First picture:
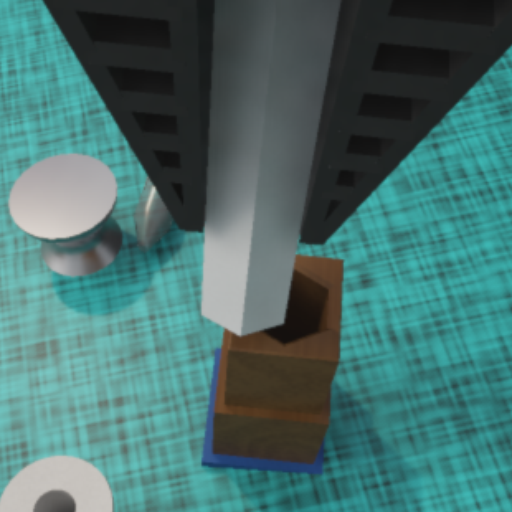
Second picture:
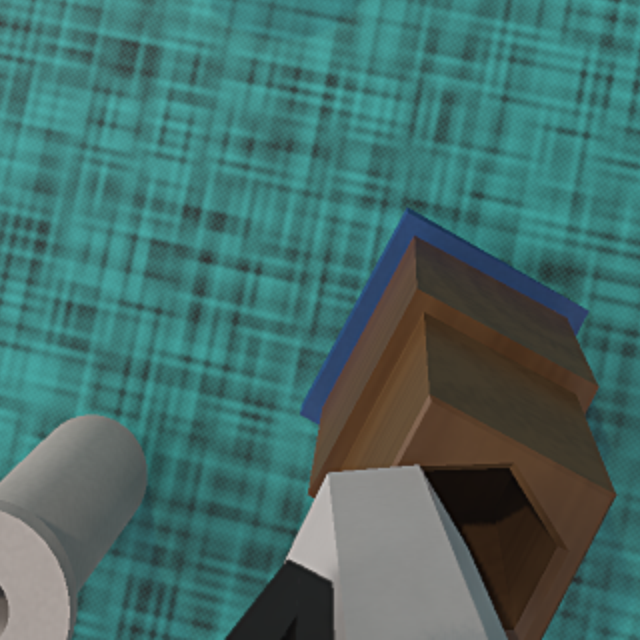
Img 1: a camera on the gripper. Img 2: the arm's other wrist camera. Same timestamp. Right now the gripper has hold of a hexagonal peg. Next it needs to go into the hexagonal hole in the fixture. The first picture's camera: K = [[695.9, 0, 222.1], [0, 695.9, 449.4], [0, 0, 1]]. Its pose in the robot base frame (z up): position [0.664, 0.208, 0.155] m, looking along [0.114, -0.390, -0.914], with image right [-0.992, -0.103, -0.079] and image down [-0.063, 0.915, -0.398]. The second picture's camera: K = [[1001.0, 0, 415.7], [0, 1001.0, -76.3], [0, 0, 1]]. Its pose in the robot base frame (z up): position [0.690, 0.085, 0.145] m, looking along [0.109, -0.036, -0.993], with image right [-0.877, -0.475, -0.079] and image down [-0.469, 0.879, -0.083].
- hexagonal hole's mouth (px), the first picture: (288, 301)
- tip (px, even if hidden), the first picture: (243, 304)
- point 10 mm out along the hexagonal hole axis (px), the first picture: (294, 268)
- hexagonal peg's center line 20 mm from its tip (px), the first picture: (254, 211)
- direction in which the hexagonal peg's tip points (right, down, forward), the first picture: [-0.06, 0.57, 0.82]
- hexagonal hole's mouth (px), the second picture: (466, 555)
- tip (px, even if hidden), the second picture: (375, 553)
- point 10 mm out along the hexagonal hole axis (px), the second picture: (474, 626)
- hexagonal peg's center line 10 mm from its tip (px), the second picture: (385, 601)
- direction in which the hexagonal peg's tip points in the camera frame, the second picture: [-0.12, 0.21, 0.97]
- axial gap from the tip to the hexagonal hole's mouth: 2 mm
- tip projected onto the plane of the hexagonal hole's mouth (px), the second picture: (376, 542)
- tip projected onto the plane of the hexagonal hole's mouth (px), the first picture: (243, 310)
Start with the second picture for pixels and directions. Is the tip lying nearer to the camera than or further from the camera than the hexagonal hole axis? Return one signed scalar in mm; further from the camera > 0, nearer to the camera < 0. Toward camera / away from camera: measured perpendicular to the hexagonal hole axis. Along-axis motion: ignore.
-2
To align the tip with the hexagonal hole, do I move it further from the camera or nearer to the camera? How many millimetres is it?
2 mm further
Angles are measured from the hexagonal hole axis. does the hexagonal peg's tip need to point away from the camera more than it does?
no
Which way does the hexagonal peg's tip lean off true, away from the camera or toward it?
Away
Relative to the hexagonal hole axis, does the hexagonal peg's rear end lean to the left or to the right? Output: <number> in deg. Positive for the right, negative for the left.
6.4
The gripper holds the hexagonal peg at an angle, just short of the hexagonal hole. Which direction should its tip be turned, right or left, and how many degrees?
Right, 6.4 degrees
